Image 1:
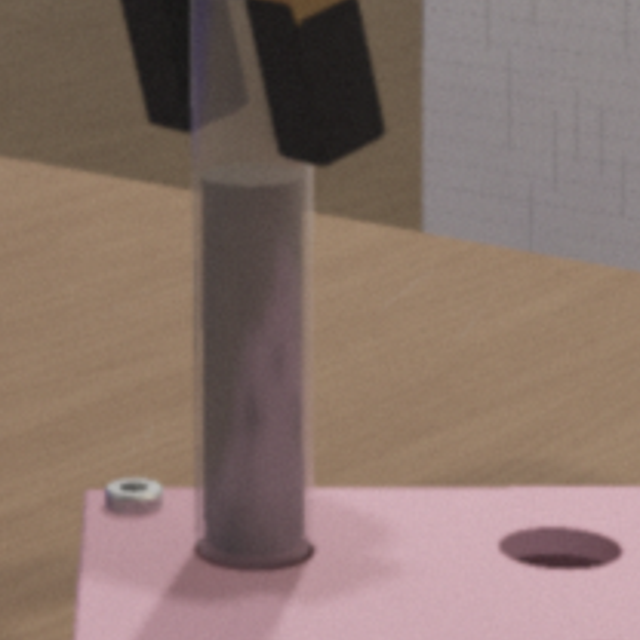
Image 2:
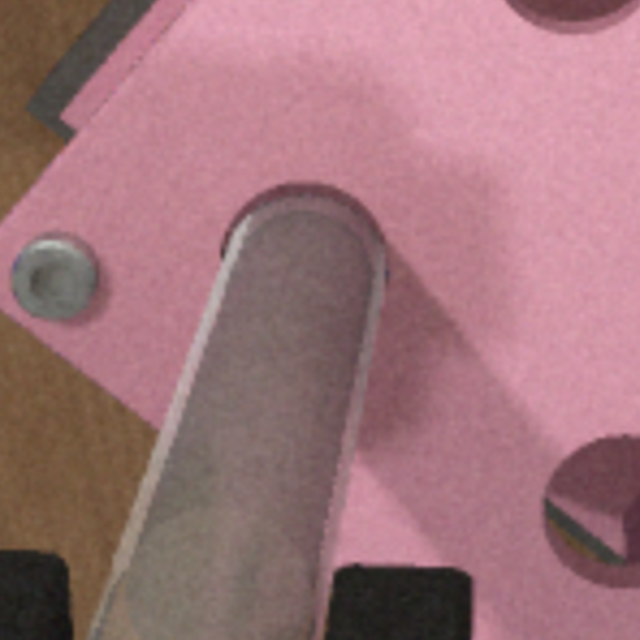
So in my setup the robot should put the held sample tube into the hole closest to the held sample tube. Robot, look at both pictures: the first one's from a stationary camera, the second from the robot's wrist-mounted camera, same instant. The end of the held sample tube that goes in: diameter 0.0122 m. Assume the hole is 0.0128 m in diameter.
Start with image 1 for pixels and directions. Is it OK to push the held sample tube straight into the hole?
Yes. It's lined up and straight, so guide it straight in.
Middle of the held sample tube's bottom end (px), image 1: [254, 548]
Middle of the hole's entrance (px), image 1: [254, 549]
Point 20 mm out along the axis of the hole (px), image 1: [253, 361]
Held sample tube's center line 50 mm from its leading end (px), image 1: [251, 74]
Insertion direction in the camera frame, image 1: [0.01, 1.00, 0.09]
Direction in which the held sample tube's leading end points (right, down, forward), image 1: [0.01, 1.00, 0.10]
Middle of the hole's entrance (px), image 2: [305, 261]
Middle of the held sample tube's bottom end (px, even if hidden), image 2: [306, 265]
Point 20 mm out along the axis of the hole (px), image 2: [266, 401]
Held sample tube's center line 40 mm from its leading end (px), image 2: [216, 598]
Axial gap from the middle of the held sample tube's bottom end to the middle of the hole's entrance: 0.2 mm
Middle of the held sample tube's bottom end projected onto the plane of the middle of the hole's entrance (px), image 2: [307, 264]
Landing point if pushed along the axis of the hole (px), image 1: [254, 549]
